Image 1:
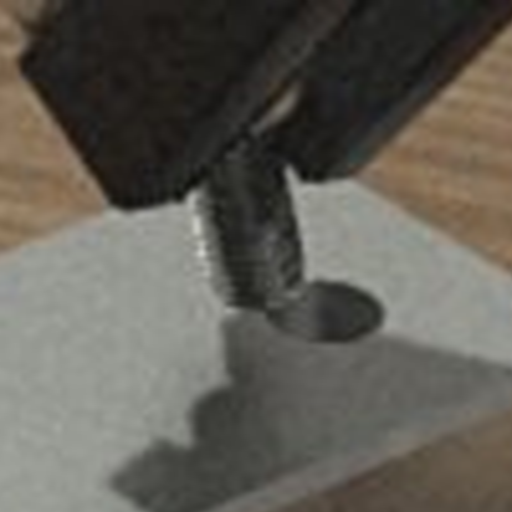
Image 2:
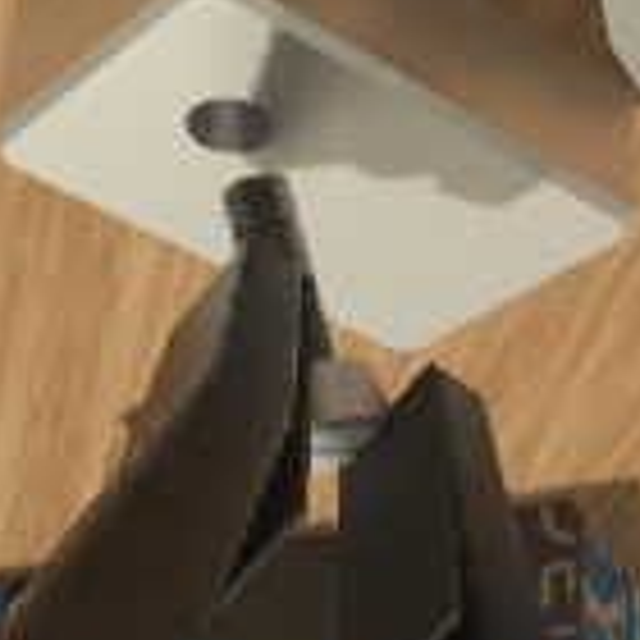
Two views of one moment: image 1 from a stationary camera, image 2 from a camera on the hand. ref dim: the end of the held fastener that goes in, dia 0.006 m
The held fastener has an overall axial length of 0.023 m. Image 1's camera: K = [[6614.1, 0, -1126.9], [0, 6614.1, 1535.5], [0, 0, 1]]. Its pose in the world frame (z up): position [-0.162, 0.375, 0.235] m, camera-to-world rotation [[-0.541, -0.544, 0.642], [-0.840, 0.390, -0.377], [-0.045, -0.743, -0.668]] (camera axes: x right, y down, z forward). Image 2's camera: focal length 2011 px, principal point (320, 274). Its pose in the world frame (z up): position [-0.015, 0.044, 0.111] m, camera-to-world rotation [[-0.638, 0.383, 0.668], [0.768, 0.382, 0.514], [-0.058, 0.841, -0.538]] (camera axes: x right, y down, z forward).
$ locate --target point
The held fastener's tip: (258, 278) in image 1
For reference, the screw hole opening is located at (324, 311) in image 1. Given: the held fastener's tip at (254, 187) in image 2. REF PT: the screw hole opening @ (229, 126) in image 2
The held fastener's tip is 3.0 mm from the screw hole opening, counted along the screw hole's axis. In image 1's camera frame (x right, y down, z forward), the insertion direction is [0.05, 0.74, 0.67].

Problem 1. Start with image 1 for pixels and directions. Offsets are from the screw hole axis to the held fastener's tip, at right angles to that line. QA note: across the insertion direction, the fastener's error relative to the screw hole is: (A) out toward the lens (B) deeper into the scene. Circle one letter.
A
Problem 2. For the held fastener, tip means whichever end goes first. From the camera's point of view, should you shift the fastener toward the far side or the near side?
The far side
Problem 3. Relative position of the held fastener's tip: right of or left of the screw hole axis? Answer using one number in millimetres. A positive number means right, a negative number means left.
-4
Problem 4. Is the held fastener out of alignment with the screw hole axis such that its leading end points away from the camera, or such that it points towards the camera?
away
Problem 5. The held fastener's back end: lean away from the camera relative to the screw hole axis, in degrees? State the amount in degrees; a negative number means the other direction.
-17
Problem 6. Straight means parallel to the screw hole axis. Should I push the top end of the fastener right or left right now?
Right
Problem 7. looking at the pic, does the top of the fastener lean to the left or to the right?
left
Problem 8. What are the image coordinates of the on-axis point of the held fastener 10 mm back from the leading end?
(234, 165)
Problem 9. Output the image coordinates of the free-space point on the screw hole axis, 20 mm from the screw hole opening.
(358, 21)
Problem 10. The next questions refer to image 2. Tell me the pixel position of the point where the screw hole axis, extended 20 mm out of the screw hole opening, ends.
(207, 340)
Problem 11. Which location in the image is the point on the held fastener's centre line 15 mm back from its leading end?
(299, 356)
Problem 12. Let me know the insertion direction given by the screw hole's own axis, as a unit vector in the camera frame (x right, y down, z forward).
[0.06, -0.84, 0.54]
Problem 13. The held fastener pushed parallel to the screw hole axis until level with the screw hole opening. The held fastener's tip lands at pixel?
(257, 157)
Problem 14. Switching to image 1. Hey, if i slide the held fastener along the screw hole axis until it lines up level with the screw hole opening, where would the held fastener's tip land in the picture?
(253, 321)
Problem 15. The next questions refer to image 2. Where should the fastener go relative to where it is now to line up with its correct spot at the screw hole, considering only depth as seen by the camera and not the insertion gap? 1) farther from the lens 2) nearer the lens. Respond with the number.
2
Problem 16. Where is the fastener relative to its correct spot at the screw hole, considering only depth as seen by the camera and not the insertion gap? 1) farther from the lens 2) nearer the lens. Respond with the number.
1
